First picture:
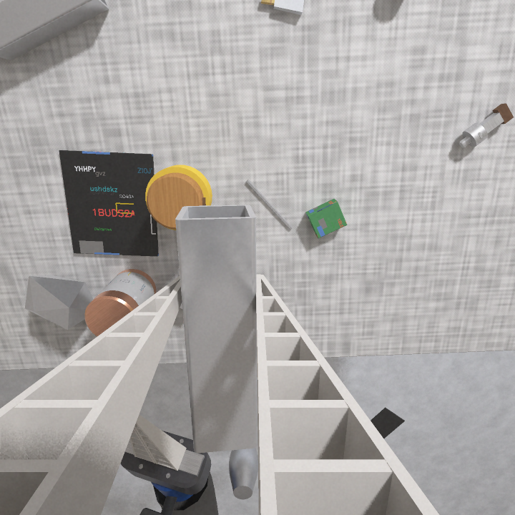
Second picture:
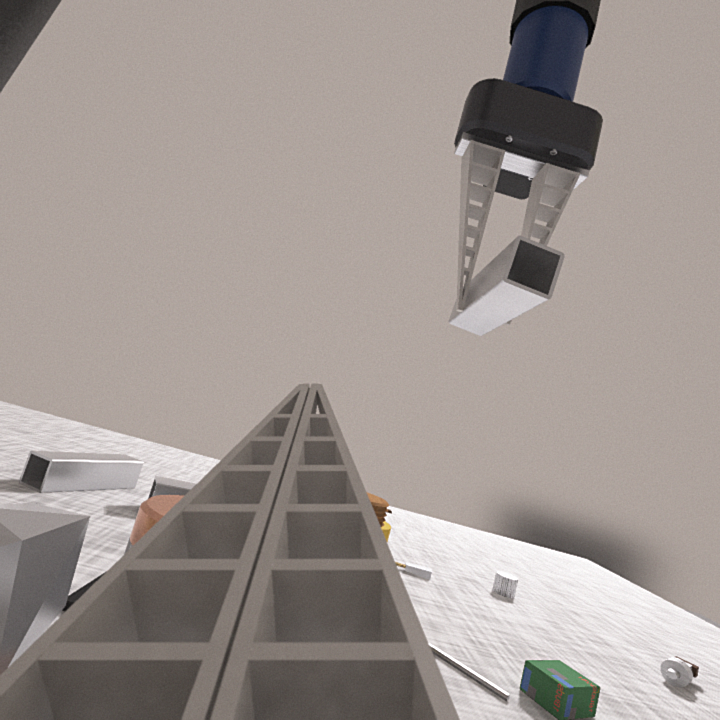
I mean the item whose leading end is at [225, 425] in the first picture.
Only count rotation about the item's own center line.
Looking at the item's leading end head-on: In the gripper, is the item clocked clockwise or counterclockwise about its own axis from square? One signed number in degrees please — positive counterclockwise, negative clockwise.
-5.4
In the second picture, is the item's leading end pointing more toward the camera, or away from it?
Toward
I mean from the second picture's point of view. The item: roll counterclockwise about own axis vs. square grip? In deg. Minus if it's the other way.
-5.4
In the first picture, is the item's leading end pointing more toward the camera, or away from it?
Away
